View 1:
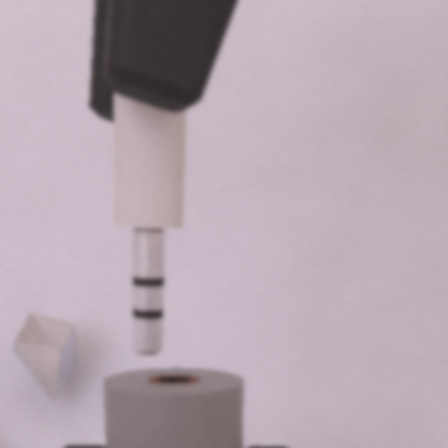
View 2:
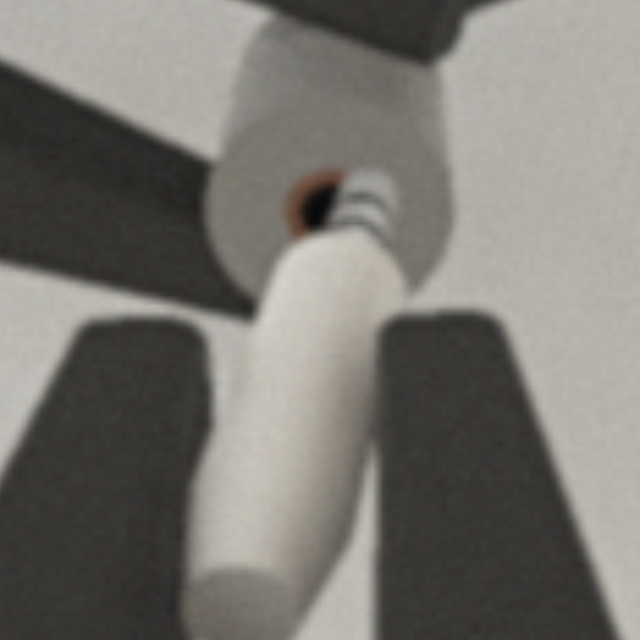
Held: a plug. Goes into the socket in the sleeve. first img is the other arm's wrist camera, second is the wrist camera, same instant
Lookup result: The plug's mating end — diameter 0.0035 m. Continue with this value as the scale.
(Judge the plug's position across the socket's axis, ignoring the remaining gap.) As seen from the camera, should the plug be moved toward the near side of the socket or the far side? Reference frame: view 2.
far

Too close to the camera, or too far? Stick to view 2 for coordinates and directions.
Too close.

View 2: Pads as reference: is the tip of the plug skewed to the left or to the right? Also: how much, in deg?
Right, 6.5°

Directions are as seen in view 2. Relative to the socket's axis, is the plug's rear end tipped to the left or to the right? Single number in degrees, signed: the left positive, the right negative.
6.4

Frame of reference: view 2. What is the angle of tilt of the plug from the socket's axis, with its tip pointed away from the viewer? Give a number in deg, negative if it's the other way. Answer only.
-1.2
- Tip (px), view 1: [147, 352]
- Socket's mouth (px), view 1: [174, 379]
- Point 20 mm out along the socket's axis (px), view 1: [172, 192]
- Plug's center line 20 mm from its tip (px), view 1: [149, 165]
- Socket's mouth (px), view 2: [331, 212]
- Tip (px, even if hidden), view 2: [370, 192]
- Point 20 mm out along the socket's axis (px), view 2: [320, 361]
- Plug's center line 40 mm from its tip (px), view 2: [251, 580]
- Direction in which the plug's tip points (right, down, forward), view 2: [0.06, -0.42, 0.91]
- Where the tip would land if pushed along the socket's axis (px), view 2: [371, 175]
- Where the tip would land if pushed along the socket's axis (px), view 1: [147, 376]

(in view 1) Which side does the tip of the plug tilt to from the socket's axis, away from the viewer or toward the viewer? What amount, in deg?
Away, 6.2°
